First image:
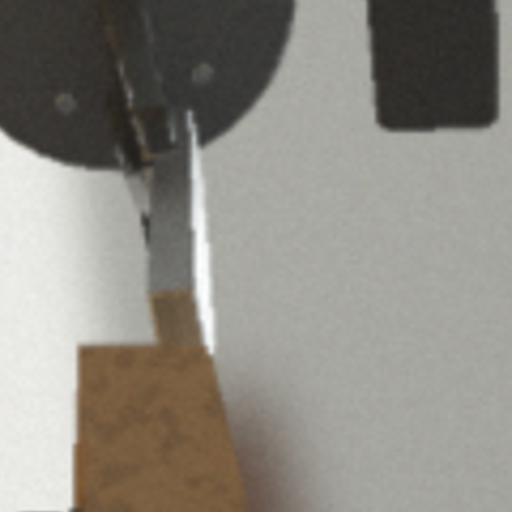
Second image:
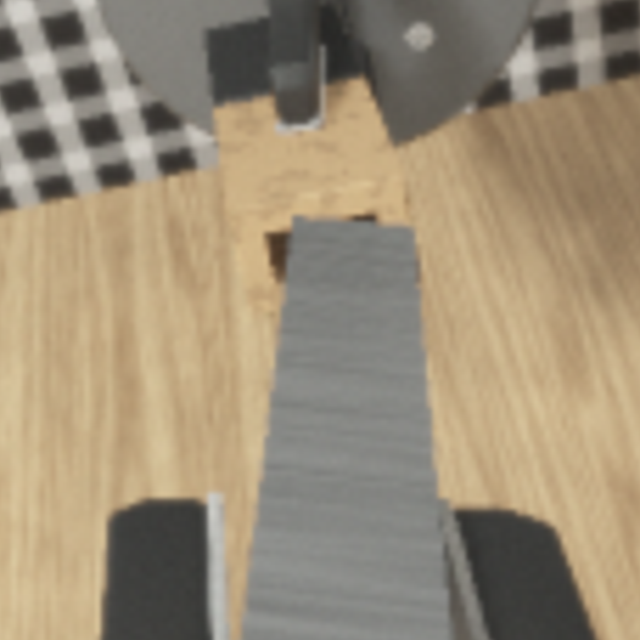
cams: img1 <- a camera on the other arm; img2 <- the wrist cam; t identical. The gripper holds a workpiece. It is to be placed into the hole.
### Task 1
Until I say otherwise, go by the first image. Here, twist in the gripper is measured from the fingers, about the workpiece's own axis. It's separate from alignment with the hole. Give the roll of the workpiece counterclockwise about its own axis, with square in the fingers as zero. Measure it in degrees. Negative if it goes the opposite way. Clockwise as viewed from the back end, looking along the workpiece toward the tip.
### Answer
-1
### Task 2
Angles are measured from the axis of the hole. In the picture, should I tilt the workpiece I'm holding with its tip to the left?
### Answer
No
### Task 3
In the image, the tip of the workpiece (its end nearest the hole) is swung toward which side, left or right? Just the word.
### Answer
left
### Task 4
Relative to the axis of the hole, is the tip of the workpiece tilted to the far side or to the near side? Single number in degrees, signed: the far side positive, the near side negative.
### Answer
-9
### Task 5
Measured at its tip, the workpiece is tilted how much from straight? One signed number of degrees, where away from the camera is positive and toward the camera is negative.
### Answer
-9°
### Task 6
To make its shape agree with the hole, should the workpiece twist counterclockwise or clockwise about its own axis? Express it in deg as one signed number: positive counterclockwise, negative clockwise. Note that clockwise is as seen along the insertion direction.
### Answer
13
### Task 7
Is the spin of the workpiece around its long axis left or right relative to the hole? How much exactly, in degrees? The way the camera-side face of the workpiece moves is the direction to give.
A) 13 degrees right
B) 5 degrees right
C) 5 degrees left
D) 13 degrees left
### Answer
D
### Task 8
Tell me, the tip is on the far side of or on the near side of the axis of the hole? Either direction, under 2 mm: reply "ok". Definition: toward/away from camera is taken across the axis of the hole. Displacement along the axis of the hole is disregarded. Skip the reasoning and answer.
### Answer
ok
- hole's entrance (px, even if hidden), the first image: [138, 414]
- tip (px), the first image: [180, 338]
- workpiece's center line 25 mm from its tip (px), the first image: [179, 239]
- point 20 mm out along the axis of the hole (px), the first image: [124, 295]
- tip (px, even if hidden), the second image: [351, 245]
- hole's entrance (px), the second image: [326, 248]
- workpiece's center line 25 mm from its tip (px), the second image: [349, 377]
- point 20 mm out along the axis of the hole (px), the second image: [355, 361]
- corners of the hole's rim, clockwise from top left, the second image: [263, 233], [377, 211], [388, 263], [275, 285]
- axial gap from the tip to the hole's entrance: 9.4 mm
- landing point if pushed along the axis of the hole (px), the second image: [338, 199]
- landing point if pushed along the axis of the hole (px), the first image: [191, 398]
